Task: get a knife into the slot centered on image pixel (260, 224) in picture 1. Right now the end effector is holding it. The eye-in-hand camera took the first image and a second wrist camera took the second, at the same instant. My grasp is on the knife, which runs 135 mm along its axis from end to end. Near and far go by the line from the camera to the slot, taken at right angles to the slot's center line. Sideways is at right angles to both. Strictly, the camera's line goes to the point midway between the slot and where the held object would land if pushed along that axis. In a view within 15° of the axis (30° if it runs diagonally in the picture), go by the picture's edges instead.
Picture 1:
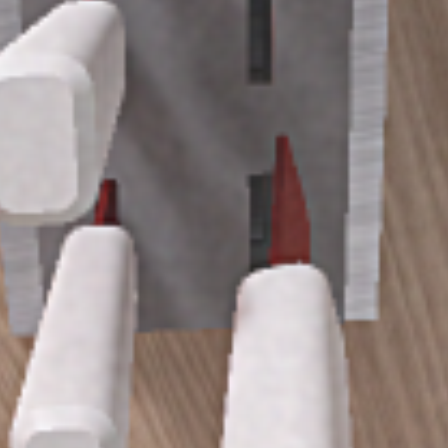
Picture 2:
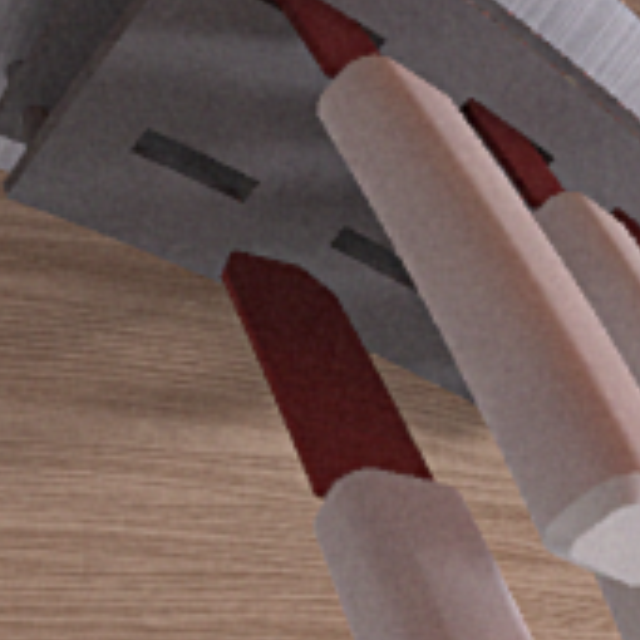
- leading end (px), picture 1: [293, 164]
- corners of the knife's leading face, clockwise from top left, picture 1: [283, 137], [287, 136], [303, 191], [299, 192]
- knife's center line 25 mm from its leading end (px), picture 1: [293, 216]
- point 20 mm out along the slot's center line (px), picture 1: [269, 255]
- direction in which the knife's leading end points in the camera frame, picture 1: [0.03, -0.61, 0.79]
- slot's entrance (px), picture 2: [196, 166]
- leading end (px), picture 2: [265, 259]
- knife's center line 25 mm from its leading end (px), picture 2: [309, 344]
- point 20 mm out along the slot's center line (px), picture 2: [231, 242]
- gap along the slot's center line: 9 mm
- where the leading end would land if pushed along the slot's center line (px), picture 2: [250, 225]
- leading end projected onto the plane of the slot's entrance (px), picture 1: [288, 154]
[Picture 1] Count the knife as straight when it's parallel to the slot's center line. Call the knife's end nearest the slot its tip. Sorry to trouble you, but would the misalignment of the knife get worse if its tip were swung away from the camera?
No
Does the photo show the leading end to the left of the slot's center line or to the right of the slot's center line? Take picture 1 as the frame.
right
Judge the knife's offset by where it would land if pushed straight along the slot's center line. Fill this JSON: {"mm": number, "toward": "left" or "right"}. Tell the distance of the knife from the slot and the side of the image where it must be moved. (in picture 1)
{"mm": 10, "toward": "left"}
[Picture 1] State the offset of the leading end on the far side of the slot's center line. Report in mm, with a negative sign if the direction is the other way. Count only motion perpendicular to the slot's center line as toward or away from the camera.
-12
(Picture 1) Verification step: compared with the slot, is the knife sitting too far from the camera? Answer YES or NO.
NO
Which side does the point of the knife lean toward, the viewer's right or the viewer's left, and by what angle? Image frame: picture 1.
The viewer's right, 9°
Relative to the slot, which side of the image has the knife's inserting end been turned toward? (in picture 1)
Right
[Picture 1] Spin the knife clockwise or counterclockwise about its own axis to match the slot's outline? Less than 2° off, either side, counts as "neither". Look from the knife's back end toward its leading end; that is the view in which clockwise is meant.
clockwise
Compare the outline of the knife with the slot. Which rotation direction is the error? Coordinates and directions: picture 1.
Counterclockwise
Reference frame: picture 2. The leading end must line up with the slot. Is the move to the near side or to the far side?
near side
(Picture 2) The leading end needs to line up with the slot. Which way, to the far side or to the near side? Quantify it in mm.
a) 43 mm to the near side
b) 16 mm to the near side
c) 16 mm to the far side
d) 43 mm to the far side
b
